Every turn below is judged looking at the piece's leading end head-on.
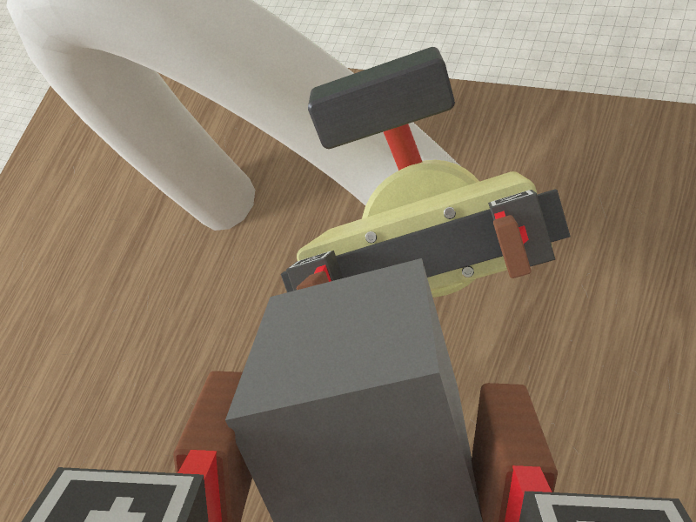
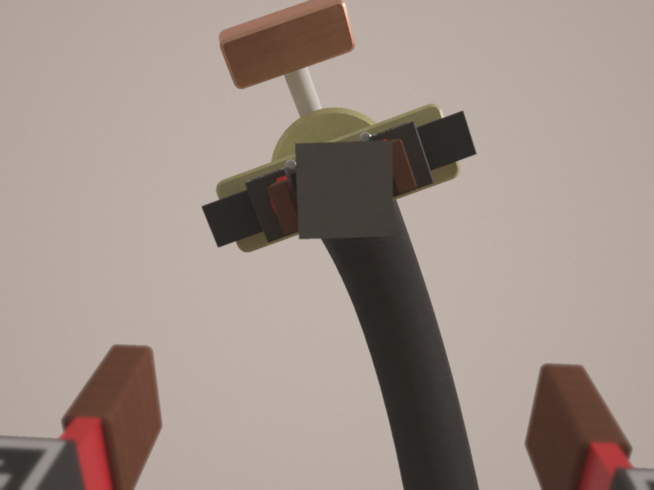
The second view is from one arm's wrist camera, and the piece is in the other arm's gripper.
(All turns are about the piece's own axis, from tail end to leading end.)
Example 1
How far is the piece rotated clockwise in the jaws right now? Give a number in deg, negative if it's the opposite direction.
18

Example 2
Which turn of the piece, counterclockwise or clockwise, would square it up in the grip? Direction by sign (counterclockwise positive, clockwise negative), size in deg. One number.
18
